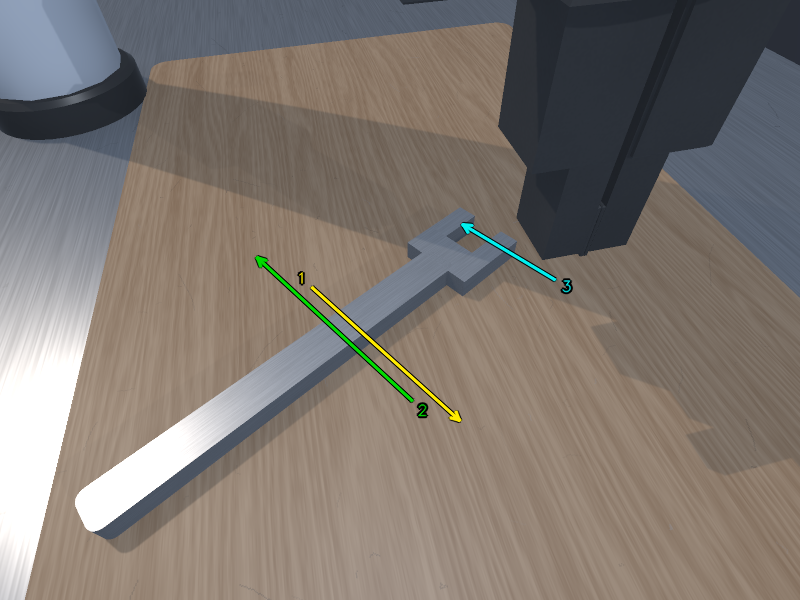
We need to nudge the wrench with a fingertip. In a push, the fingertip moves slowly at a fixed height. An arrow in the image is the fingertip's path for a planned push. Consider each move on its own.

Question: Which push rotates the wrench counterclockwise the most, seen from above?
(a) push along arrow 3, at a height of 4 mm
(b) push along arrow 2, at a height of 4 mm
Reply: (a)
